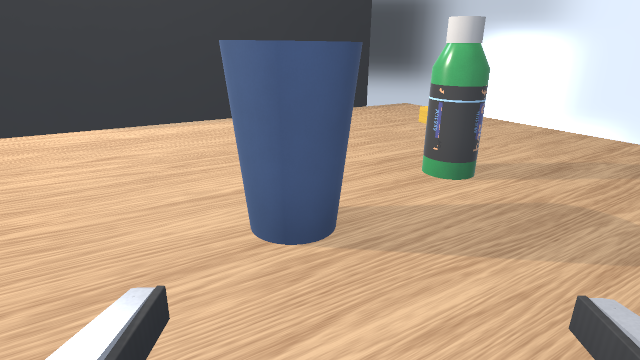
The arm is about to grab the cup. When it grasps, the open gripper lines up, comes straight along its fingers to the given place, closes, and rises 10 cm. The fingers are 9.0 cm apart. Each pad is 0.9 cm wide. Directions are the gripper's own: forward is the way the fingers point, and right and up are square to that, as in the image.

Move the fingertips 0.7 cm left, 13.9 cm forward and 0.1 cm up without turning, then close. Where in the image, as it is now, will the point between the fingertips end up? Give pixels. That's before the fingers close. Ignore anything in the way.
(332, 146)

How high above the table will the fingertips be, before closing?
5.4 cm

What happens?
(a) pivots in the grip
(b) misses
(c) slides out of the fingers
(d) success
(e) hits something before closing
e

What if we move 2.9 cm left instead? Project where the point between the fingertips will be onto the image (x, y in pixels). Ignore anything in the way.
(237, 303)

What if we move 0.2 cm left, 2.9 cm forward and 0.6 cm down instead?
(349, 261)

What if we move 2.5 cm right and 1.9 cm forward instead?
(454, 263)

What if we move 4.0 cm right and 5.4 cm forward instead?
(466, 212)
